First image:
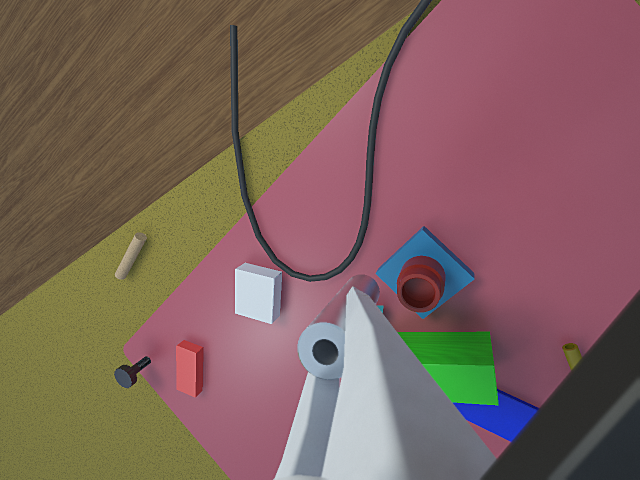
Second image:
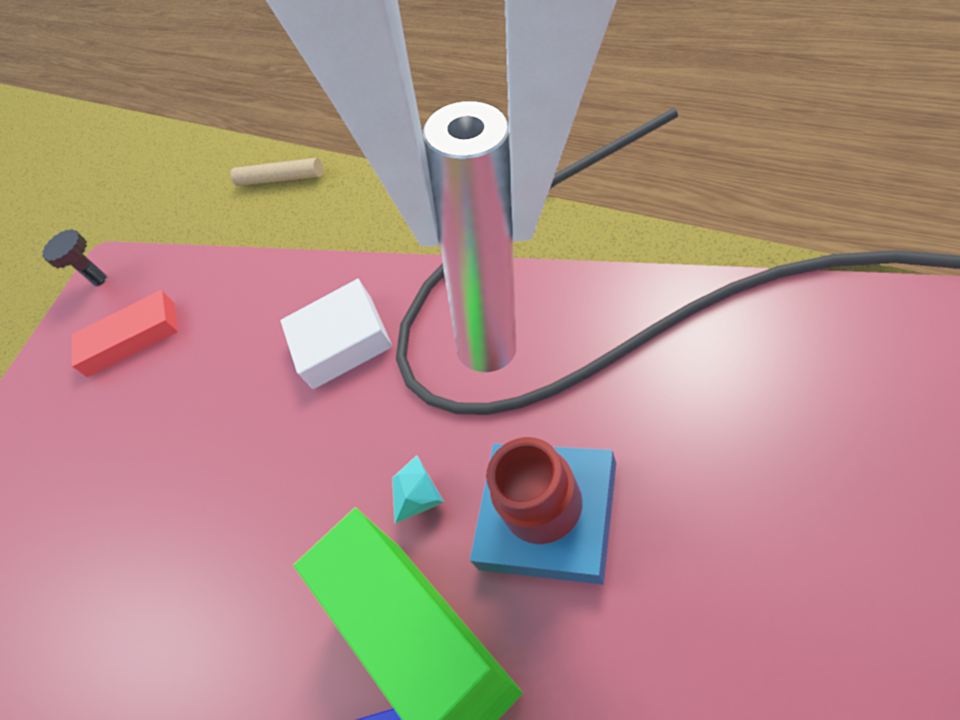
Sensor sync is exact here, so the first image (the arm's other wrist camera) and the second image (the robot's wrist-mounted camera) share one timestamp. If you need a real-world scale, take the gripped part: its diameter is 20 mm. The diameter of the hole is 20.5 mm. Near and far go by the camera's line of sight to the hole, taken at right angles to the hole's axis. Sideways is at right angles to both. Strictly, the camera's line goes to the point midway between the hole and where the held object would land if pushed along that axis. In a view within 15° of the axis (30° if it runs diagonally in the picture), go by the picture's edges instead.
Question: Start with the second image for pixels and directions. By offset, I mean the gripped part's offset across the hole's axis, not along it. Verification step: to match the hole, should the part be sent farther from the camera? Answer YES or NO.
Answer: NO

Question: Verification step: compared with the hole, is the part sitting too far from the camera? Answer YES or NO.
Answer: YES
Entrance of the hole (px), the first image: [418, 293]
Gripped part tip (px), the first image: [362, 291]
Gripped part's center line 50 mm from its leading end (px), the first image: [345, 318]
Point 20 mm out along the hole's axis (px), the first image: [414, 308]
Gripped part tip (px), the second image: [486, 347]
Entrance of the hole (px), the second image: [523, 471]
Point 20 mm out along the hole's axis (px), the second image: [508, 445]
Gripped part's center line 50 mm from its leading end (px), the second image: [476, 241]
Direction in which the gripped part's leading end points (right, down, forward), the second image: [0.06, 0.57, 0.82]
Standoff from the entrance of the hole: 32.7 mm
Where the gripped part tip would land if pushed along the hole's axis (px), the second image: [511, 396]
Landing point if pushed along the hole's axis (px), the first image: [374, 270]
